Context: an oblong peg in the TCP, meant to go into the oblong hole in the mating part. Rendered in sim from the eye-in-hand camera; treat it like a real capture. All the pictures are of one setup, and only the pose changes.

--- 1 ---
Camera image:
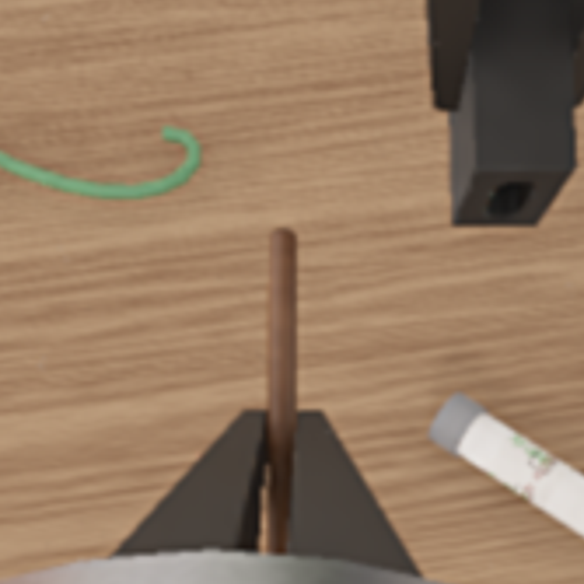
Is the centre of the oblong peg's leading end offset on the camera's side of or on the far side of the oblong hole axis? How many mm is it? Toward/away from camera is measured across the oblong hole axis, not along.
11.3 mm to the far side
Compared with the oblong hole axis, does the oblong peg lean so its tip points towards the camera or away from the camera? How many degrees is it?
0°
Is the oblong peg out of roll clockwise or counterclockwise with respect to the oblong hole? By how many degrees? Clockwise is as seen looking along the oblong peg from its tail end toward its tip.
2° clockwise

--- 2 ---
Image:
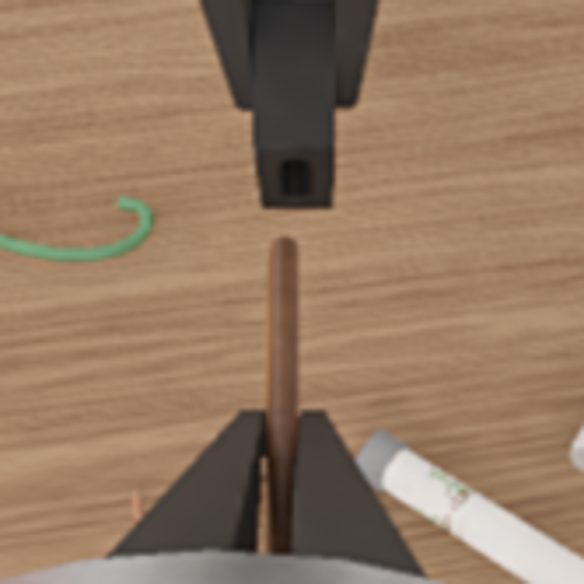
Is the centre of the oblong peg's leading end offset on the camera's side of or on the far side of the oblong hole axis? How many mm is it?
0.1 mm to the camera's side
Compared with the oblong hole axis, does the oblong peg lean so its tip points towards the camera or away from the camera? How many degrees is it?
8° away
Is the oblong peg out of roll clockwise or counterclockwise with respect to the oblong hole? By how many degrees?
7° clockwise

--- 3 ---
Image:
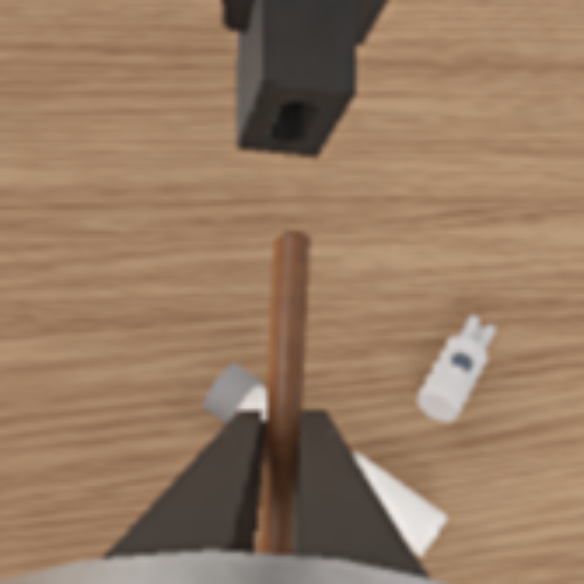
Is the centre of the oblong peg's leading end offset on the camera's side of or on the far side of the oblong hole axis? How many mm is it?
5.2 mm to the far side
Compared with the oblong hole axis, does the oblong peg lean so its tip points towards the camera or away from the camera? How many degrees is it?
12° towards
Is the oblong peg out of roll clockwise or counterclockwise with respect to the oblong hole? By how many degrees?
3° counterclockwise

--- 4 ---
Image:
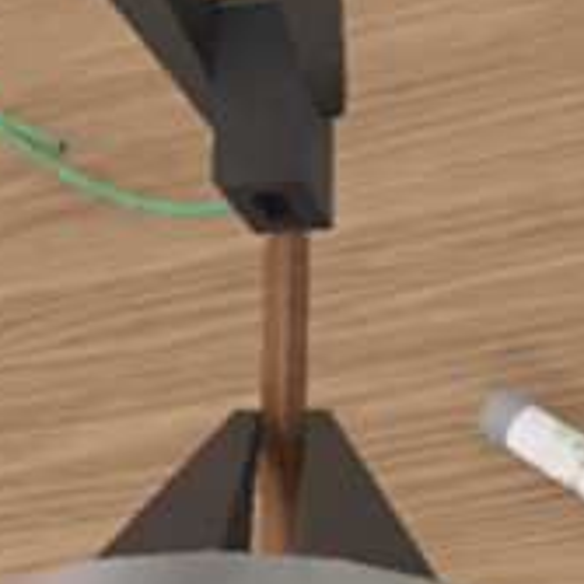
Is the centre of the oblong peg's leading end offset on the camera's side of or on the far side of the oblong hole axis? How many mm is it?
1.2 mm to the camera's side
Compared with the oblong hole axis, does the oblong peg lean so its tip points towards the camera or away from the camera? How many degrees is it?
14° towards
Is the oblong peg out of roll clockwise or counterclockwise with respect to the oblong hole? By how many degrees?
33° clockwise

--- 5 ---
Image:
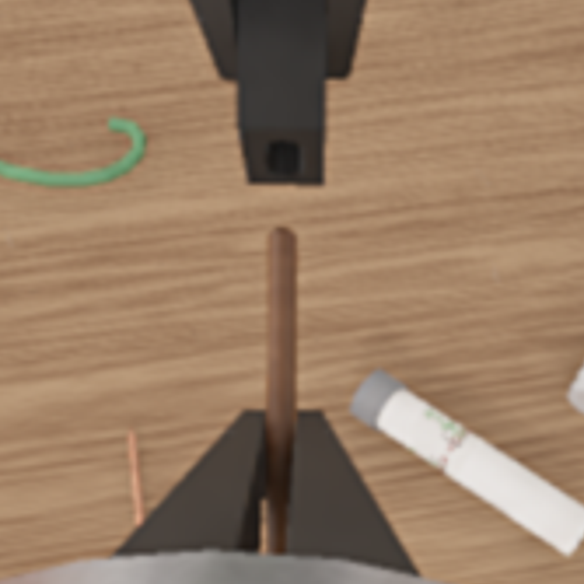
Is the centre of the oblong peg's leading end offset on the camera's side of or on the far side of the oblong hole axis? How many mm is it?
0.0 mm
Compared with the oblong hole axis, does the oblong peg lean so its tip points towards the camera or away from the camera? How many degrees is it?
0°
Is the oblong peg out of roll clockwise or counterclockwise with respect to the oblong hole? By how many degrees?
0°

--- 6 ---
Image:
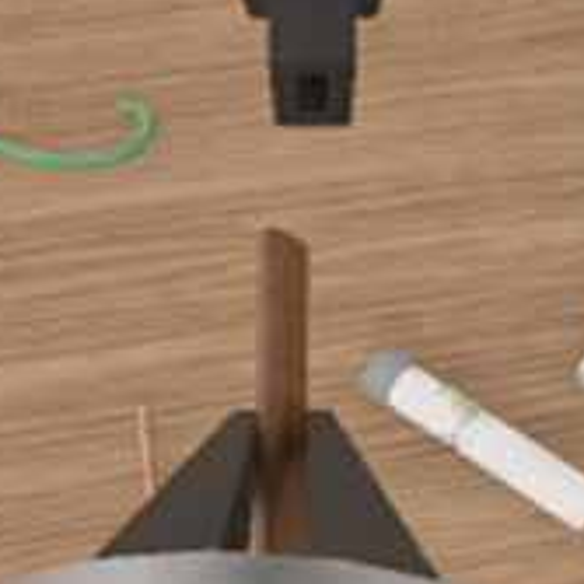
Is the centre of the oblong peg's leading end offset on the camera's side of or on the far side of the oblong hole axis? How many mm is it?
1.1 mm to the camera's side
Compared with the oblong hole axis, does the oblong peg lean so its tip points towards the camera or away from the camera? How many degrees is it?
6° towards
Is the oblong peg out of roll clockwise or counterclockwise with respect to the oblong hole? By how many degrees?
23° counterclockwise

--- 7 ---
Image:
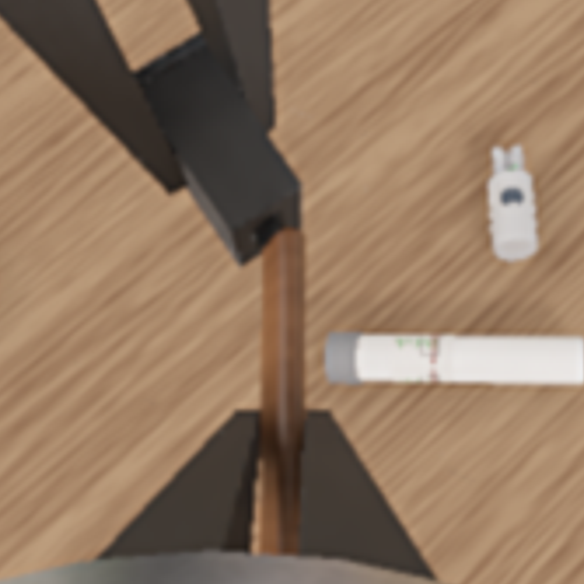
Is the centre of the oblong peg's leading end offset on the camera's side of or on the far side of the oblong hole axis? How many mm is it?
5.3 mm to the camera's side
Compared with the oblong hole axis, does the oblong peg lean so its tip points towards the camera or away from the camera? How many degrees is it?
9° away
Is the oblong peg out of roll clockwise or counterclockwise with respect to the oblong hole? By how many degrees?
19° clockwise

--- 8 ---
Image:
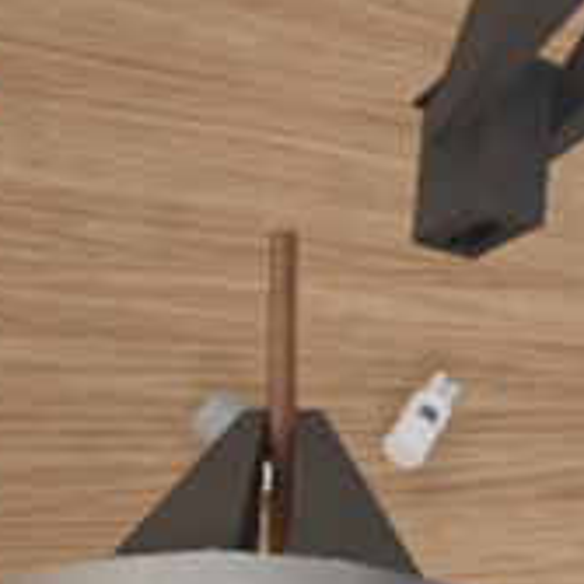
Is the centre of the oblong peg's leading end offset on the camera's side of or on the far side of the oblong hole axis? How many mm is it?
11.0 mm to the camera's side
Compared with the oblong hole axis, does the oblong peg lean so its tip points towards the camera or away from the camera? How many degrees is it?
2° towards
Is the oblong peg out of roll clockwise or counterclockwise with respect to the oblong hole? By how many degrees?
21° counterclockwise
